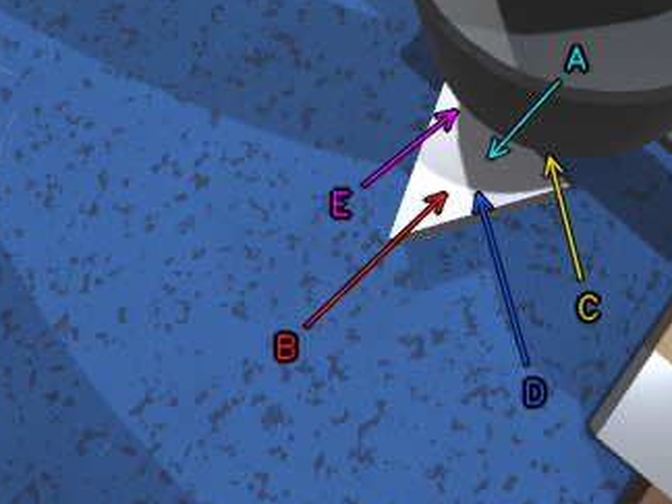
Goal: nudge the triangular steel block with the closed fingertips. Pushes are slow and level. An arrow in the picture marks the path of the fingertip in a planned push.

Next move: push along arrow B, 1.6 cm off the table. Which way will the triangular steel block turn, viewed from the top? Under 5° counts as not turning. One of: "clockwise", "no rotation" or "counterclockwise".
no rotation
